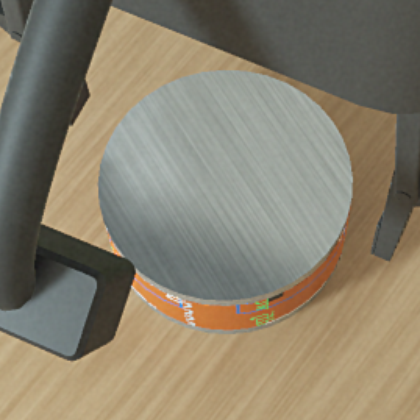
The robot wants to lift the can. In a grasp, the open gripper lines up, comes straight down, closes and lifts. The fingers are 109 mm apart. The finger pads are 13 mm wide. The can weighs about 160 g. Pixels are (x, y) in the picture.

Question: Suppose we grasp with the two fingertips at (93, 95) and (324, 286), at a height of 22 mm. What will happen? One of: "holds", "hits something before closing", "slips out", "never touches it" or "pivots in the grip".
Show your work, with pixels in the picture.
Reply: Way in: clear.
The fingers overlap it by 13 mm from their tips.
Width at the pads: 84 mm
Once gripped, the pads press on it head-on.
Weight: about 160 g
Center of mass: (226, 202), 2 mm horizontally from the middle of where it's gripped
The pads can hold that.
Answer: holds
